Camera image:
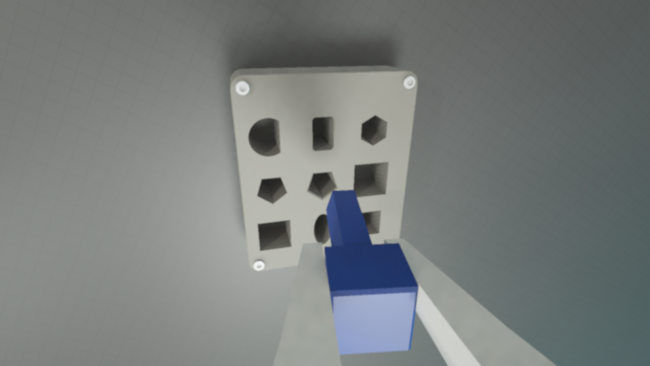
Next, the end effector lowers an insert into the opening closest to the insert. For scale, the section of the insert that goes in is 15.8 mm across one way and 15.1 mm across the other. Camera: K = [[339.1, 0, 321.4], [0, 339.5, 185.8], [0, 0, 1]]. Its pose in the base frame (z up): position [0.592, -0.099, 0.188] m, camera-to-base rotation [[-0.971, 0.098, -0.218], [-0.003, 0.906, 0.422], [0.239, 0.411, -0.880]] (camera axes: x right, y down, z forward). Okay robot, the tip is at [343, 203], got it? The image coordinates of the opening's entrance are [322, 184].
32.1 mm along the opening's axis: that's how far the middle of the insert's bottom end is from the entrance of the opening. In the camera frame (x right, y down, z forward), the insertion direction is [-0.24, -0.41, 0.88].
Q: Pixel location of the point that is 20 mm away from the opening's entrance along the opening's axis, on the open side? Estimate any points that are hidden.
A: [332, 201]
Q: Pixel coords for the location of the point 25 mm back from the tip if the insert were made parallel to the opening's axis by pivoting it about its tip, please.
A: [362, 232]
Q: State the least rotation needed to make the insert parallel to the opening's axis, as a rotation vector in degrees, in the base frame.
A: [0, -10, 0]
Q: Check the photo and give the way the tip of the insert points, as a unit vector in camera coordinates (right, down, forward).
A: [-0.06, -0.42, 0.90]
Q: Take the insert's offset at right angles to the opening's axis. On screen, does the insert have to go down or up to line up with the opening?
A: Down
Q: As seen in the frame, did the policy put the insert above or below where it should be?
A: Above
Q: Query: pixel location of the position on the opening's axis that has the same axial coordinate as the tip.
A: [339, 213]
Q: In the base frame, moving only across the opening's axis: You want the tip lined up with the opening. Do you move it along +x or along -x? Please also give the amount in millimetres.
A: 2 mm +x
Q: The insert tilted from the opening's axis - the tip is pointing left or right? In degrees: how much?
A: 10° right
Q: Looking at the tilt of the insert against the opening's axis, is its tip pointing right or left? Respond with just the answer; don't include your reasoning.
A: Right
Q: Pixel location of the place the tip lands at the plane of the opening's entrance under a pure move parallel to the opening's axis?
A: [325, 176]
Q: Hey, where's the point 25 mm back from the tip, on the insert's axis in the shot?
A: [350, 233]
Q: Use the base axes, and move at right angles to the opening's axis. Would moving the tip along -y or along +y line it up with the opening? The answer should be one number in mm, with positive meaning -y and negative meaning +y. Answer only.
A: -5
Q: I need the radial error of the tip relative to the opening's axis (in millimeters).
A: 5
